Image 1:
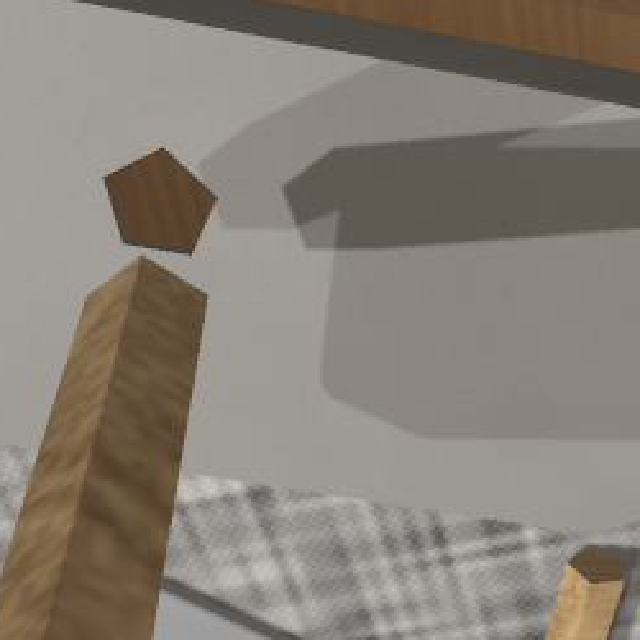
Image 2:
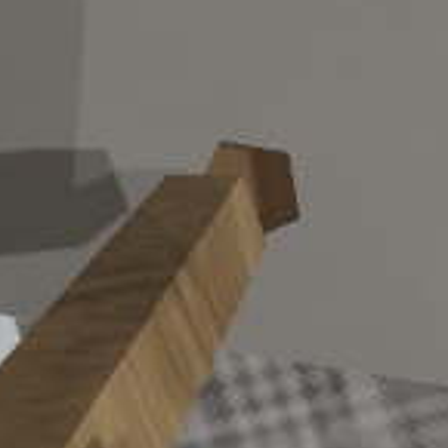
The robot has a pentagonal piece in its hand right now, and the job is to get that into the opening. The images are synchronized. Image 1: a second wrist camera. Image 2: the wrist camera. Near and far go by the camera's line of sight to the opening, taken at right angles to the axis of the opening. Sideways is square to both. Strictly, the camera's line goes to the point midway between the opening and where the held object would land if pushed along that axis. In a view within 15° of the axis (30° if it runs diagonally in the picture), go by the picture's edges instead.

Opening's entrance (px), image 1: [159, 205]
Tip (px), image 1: [150, 314]
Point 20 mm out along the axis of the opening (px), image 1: [133, 282]
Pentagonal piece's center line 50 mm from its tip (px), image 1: [82, 611]
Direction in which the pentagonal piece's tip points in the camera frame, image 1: [-0.03, -0.68, 0.73]
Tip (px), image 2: [206, 224]
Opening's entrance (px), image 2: [248, 191]
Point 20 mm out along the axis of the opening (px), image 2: [231, 230]
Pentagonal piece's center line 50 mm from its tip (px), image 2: [100, 387]
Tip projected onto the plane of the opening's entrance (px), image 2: [229, 179]
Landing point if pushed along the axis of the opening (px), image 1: [179, 218]
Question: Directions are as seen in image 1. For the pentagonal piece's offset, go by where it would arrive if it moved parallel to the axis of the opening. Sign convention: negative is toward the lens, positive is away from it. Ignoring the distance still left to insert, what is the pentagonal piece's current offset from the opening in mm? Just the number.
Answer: 1
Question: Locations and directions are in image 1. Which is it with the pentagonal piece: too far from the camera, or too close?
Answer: Too far from the camera, 1 mm.
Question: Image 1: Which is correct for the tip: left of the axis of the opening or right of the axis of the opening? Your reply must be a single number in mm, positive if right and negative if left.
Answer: 3
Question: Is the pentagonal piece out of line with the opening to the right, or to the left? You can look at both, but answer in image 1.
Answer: right
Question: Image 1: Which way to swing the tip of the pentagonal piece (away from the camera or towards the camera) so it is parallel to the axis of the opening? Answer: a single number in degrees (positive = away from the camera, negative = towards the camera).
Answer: -1
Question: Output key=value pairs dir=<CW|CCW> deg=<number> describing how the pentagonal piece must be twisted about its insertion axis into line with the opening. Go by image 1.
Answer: dir=CW deg=10
